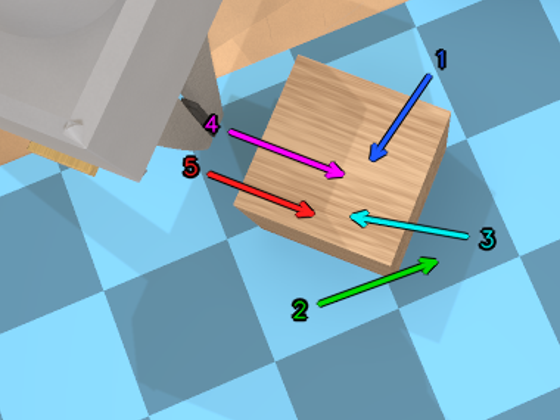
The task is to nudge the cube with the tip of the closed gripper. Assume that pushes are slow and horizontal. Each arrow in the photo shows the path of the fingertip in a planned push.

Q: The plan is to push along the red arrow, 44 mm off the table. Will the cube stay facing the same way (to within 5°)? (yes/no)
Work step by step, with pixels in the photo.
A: The push goes from (209, 174) to (311, 213).
In the photo, it goes mostly right.
The center of mass is at (349, 174). Projected to the push's height, it's at (347, 168).
The push's line passes below the center of mass.
Pushing right, below the center of mass, turns it counterclockwise.
Answer: no
